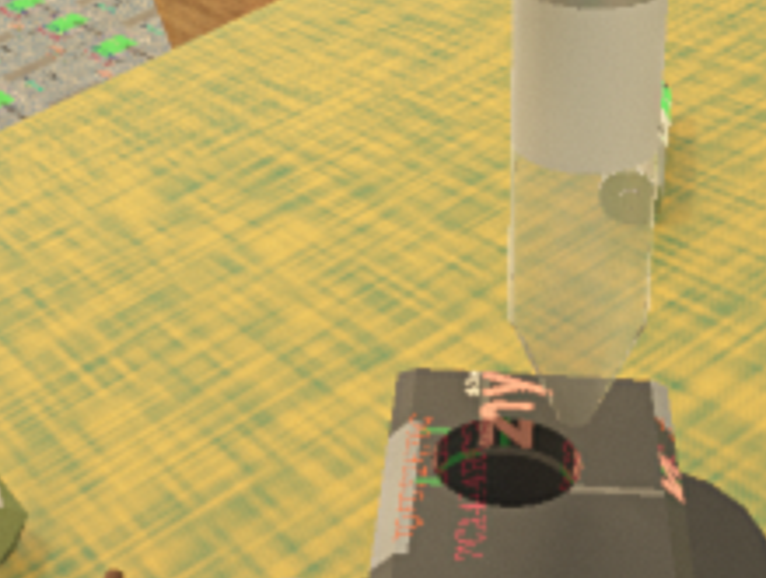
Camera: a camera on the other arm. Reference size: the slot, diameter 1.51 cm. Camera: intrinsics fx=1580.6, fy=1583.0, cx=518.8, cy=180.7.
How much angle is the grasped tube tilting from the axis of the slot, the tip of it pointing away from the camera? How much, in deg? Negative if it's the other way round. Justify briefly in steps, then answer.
Tip at (574, 416)
30 mm back along its center line: (584, 143)
If it were straight, that would be at (597, 138)
The difference has a component of 5.0 px toward the camera
At about 4.53 px/mm, that's 5.0 / 4.53 = 1.1 mm
Its rear end leans asin(1.1 / 30) = 2° that way, so its tip points away from the camera
=> +2
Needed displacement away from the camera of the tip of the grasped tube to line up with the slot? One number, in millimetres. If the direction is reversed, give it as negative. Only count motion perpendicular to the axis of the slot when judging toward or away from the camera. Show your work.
Tip at (574, 416), slot at (506, 460)
Gap along the axis ≈ 5.5 mm
Pushed straight in, it lands at (570, 462)
Its miss has a component of 3.7 px away from the camera
Scale that way ≈ 5.92 px/mm
Offset = 3.7 / 5.92 = 0.6 mm
=> -0.6
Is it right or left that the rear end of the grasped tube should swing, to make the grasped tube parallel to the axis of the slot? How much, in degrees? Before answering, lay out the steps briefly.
Tip at (574, 416)
30 mm back along its center line: (584, 143)
If it were straight, that would be at (597, 138)
The difference has a component of 12.9 px left
At about 11.11 px/mm, that's 12.9 / 11.11 = 1.2 mm
Its rear end leans asin(1.2 / 30) = 2° that way, so its tip points right
=> right, 2°
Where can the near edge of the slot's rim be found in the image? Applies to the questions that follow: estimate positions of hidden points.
(501, 507)
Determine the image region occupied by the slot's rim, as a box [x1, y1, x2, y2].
[431, 417, 581, 507]
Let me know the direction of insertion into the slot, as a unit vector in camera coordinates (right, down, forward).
[-0.06, 0.90, 0.43]
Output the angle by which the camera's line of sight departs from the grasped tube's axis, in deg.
54°
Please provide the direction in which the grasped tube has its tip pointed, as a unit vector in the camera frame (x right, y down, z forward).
[-0.02, 0.89, 0.46]
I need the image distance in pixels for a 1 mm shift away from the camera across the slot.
5.9
